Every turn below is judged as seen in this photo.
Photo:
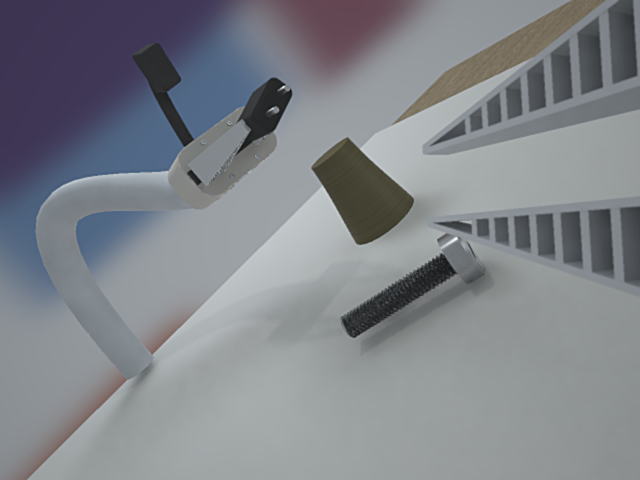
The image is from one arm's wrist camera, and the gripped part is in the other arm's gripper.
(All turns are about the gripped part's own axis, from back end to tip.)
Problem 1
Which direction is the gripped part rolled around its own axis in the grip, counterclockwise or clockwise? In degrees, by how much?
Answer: counterclockwise, 23 degrees
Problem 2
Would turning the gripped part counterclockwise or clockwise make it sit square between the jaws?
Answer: clockwise
